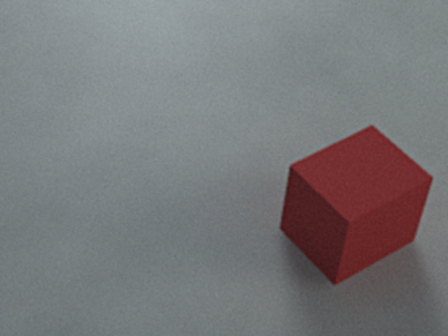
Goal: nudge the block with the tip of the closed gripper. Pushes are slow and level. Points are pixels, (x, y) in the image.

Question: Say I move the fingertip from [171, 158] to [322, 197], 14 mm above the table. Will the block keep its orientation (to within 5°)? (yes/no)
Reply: no
